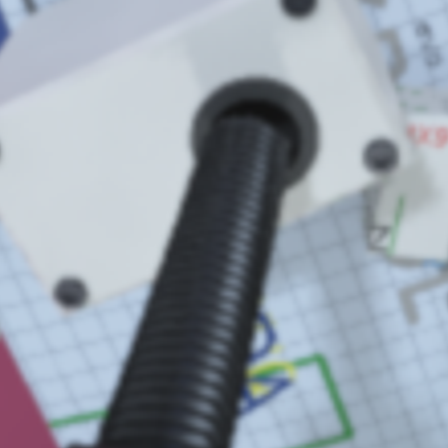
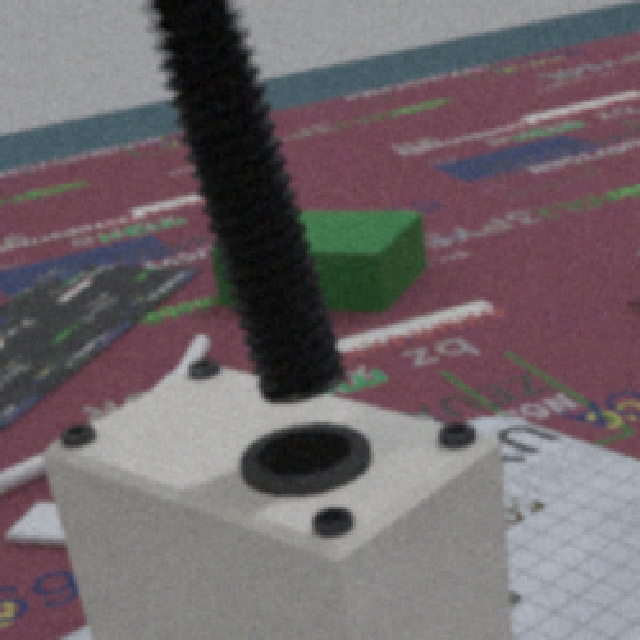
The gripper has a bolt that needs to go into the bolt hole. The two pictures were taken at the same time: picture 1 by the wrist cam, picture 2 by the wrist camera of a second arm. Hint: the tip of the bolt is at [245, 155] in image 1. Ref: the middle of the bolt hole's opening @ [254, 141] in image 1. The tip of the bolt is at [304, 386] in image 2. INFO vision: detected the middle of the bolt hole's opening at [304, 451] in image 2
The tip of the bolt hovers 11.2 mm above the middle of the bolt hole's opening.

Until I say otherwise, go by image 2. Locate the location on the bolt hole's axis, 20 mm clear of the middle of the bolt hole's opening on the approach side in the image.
[288, 345]
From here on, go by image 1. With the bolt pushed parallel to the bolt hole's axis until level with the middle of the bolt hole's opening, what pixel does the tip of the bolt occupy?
[245, 130]
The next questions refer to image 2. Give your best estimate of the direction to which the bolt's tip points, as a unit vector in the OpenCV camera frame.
[0.26, 0.86, 0.44]
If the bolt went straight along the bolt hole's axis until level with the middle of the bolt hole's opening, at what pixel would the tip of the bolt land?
[313, 444]
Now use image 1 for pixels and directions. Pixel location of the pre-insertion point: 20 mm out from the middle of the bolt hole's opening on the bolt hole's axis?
[254, 190]
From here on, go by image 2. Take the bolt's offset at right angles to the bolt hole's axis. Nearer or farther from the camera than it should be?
farther
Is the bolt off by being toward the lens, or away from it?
Away from the lens, 2 mm.
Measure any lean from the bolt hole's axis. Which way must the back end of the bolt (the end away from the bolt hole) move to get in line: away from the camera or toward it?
Toward it
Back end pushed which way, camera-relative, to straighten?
Toward the camera.
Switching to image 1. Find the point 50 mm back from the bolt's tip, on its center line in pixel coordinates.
[194, 341]
